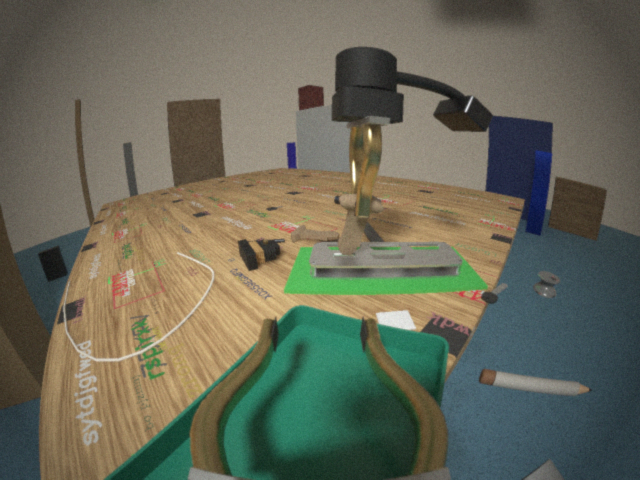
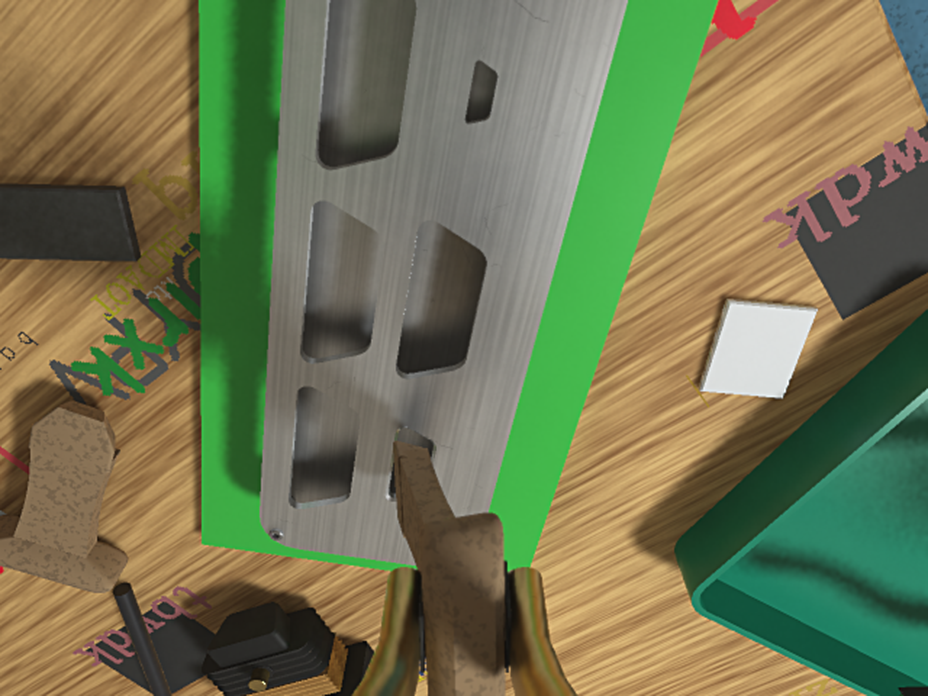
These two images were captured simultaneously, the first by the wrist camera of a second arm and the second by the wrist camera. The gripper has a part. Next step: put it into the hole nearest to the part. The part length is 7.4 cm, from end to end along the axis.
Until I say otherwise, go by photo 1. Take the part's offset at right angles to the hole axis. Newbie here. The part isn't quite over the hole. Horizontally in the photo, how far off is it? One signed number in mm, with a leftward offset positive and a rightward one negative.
-2 mm
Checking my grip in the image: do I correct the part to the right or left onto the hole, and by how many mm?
Left, 2 mm
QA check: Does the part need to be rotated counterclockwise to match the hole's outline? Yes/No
No
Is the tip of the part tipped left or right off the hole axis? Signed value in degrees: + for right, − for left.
-14
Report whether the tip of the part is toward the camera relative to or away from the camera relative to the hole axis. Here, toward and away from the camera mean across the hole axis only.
Away
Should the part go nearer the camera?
Yes
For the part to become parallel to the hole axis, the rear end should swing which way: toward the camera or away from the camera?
Away
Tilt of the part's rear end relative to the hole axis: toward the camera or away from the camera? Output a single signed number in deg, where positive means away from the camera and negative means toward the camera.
-13
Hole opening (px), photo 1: x=344, y=255
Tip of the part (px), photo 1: x=346, y=253
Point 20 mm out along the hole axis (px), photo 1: x=344, y=239
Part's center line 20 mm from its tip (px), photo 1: x=350, y=240
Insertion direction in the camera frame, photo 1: [0.04, 0.94, 0.35]
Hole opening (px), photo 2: x=411, y=467
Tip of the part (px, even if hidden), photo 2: x=405, y=464
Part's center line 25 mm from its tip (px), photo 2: x=422, y=510
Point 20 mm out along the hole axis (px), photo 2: x=404, y=517
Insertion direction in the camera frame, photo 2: [0.01, -0.49, 0.87]
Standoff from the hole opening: 2 mm
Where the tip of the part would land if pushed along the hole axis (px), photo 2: x=405, y=460
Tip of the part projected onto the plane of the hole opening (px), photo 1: x=346, y=255
